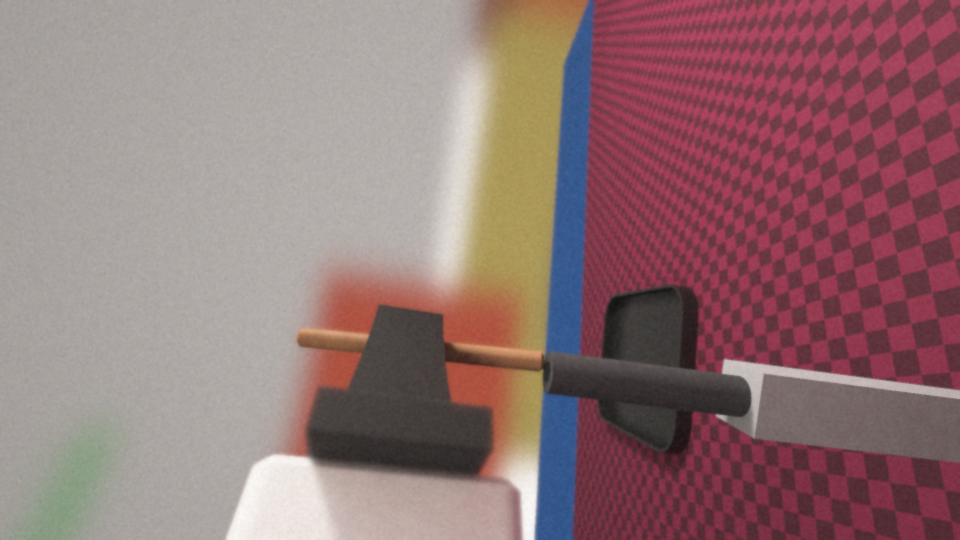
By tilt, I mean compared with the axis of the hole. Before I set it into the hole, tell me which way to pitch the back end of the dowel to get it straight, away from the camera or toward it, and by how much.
Toward the camera by 8°
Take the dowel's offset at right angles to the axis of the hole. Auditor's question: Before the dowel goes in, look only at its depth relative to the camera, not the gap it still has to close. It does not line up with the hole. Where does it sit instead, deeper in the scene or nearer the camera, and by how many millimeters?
Deeper in the scene, 3.6 mm
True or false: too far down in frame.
False
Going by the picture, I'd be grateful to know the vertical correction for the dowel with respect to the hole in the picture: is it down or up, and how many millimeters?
Down, 2.3 mm
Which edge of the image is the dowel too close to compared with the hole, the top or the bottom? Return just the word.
top
